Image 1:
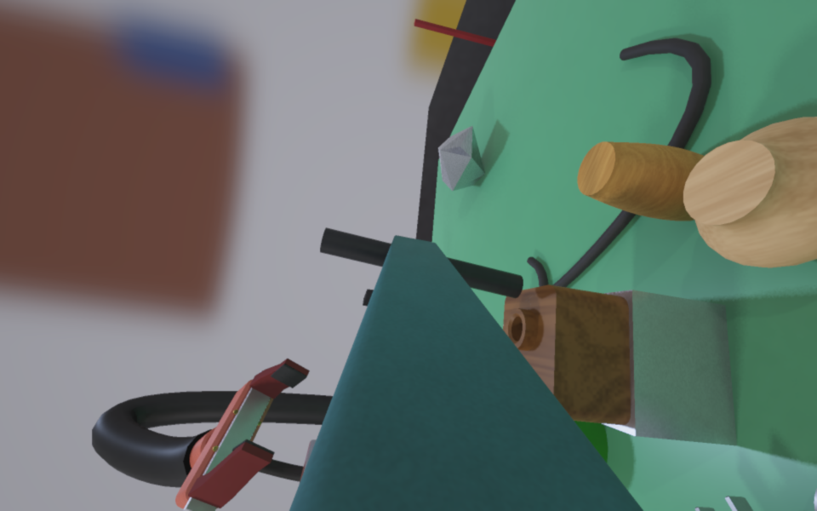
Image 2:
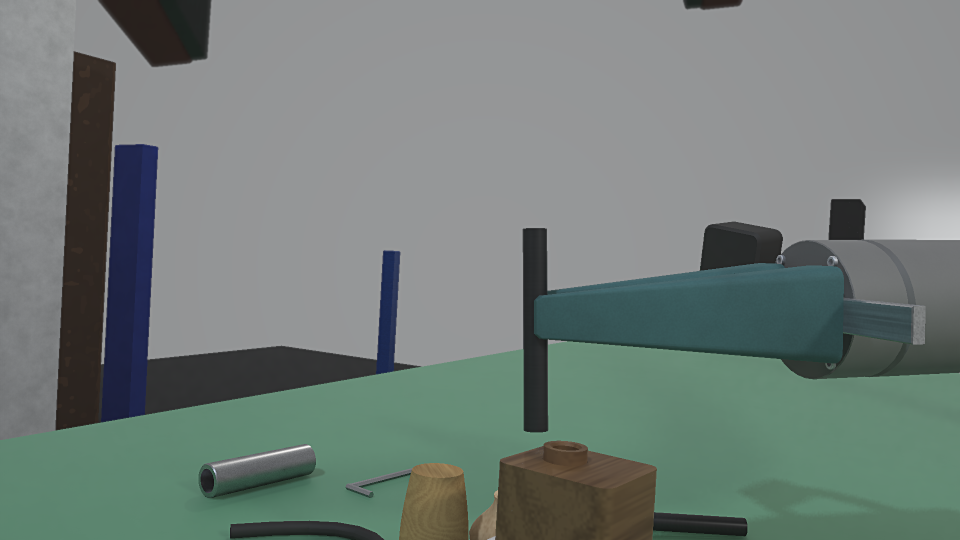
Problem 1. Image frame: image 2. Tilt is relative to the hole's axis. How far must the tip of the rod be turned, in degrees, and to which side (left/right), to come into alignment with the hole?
3.8 degrees, left
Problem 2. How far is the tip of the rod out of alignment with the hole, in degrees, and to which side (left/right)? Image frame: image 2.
3.8 degrees, right
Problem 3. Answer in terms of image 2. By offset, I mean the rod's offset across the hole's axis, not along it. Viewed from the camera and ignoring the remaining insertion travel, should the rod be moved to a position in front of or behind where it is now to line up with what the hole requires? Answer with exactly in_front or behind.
in_front
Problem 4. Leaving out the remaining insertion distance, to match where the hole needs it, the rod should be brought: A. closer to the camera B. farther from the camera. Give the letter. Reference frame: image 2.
A
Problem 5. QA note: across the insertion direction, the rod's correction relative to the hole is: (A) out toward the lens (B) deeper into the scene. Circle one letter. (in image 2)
A
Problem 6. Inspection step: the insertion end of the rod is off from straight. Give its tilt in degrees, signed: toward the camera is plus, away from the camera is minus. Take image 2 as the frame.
2.3°
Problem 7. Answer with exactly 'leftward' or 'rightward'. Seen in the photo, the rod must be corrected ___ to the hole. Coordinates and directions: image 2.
rightward
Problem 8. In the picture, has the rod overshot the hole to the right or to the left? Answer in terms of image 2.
It has overshot to the left.
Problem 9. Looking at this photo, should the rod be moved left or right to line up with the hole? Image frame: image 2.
It should be moved right.
